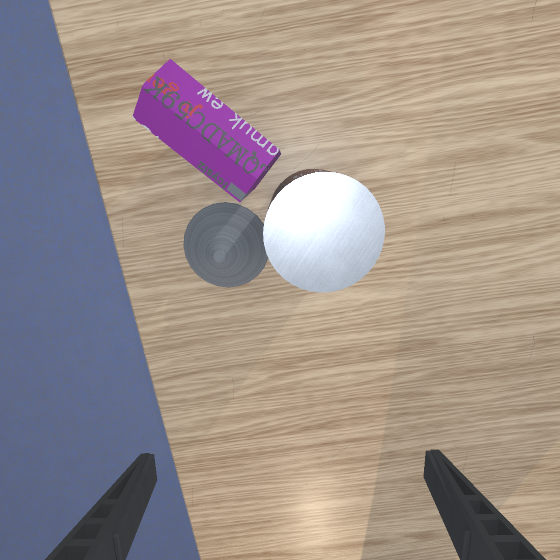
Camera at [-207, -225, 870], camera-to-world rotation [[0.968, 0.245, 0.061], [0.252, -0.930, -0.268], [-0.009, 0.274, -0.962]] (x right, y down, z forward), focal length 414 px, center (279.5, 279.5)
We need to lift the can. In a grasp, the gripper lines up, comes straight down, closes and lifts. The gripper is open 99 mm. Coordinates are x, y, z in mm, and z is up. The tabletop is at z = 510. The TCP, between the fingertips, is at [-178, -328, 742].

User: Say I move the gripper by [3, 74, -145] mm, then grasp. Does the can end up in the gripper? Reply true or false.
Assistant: true
